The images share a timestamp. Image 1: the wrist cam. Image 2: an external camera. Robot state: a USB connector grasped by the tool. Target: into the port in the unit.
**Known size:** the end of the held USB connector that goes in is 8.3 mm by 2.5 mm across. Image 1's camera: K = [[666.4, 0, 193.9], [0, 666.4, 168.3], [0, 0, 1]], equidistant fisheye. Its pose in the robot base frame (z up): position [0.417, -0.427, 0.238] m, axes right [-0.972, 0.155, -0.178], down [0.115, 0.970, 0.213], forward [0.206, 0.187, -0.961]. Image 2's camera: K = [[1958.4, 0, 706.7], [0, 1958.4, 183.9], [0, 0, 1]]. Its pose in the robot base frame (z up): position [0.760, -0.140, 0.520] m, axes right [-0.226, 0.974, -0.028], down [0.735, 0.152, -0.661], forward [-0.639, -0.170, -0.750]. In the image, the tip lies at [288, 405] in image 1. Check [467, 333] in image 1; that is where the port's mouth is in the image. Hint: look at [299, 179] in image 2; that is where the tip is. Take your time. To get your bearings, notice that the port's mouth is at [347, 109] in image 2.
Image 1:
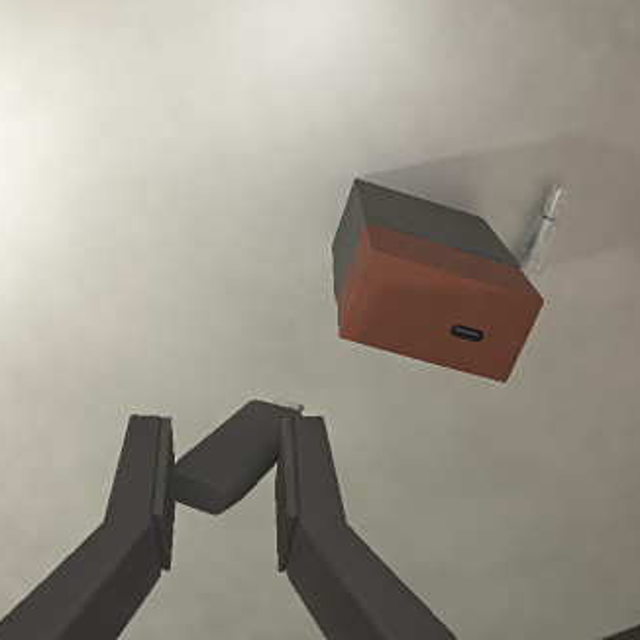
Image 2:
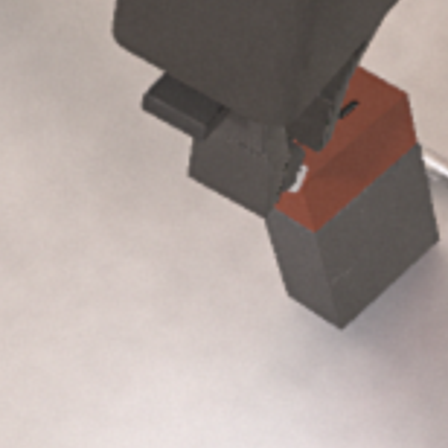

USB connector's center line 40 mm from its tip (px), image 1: [195, 491]
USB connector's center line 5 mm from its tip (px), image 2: [291, 172]
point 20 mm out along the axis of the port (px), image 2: [336, 62]
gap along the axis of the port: 17.3 mm
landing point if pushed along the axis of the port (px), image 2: [310, 219]
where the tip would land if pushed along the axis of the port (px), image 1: [292, 368]
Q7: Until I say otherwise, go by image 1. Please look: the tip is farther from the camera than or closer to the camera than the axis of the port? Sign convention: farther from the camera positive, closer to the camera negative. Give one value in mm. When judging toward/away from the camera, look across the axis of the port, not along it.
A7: 0.7
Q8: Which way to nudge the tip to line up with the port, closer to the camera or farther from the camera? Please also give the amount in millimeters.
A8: closer, 0.7 mm
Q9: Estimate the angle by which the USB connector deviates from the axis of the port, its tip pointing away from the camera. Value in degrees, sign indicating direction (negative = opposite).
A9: 11
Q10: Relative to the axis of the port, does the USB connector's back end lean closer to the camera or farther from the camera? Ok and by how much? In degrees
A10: closer, 11 degrees
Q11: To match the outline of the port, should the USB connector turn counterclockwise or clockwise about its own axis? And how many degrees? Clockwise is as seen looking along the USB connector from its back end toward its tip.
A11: clockwise, 16 degrees
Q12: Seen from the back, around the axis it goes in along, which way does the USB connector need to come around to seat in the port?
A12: Clockwise
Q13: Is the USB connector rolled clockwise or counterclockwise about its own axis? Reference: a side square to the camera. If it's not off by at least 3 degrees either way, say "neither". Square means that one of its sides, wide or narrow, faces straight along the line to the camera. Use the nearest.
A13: counterclockwise
